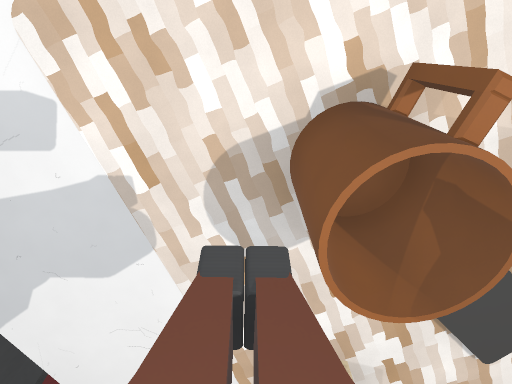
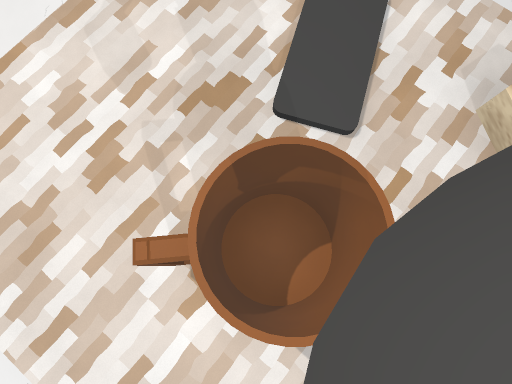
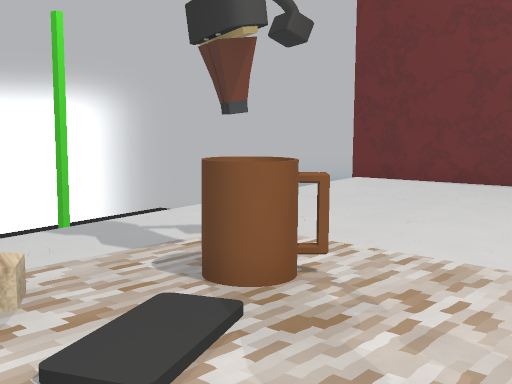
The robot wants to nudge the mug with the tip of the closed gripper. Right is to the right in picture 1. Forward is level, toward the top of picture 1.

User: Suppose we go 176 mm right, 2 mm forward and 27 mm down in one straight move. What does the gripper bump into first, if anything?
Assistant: Nothing
